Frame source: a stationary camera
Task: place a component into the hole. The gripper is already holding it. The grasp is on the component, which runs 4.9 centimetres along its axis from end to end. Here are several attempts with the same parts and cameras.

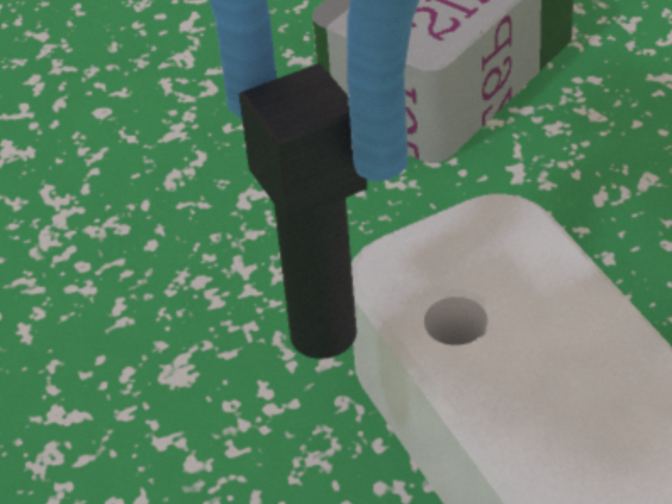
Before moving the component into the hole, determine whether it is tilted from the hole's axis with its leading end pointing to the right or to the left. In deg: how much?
0°
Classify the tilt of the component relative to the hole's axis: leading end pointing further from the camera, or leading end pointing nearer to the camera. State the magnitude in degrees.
0°
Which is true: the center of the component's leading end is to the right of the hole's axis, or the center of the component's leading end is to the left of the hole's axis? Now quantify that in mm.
22 mm left
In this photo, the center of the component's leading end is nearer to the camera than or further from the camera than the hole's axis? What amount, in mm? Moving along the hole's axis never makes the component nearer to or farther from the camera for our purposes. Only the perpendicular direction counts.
12 mm nearer
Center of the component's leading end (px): [323, 333]

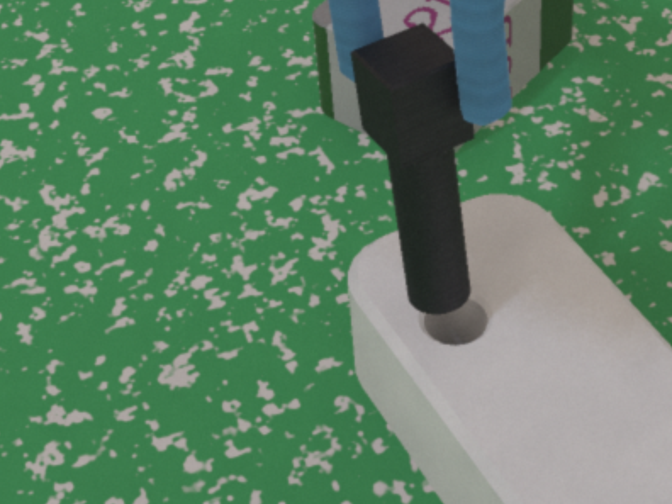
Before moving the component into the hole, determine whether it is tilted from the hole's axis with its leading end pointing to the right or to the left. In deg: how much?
4° right
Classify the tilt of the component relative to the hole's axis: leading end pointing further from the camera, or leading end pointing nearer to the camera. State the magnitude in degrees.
5° nearer
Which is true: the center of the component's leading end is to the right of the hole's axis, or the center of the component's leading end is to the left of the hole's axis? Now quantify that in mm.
3 mm left
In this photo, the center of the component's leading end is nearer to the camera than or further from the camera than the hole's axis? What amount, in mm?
0 mm
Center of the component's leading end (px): [439, 292]

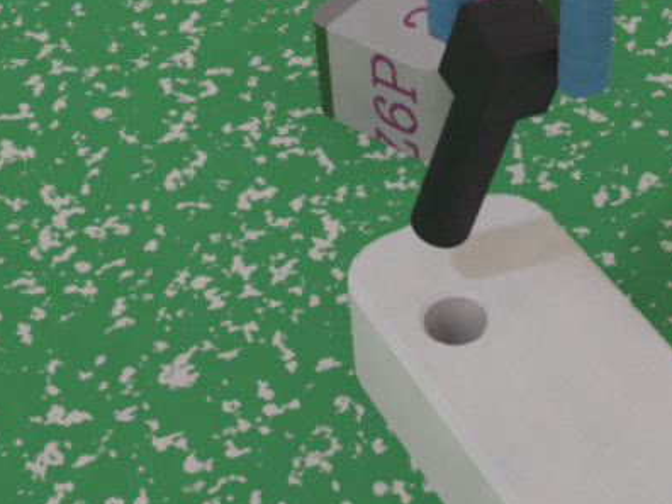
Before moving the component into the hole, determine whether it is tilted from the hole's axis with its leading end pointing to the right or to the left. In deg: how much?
15° left
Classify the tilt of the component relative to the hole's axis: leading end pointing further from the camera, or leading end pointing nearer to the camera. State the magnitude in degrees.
7° further
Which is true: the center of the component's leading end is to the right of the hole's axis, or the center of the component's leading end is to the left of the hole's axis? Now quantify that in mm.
2 mm left
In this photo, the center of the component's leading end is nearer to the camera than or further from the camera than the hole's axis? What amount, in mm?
10 mm further
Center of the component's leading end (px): [440, 223]

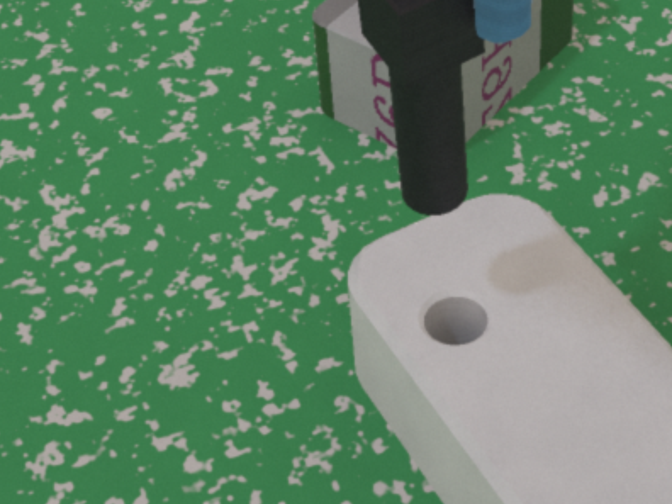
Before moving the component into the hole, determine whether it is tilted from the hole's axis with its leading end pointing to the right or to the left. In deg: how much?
2° right
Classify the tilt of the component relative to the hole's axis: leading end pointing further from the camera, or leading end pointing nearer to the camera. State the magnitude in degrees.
8° further
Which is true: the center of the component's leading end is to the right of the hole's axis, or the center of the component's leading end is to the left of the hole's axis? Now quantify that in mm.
3 mm left
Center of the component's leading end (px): [434, 188]
